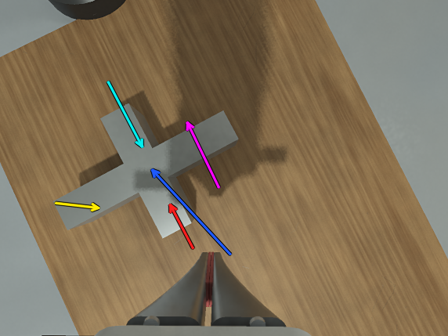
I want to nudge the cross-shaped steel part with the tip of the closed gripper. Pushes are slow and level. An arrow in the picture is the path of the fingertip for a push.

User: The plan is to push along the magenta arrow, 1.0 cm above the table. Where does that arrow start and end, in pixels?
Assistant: From (218, 187) to (187, 122)

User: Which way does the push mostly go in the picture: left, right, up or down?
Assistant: up

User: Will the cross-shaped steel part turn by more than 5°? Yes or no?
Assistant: Yes
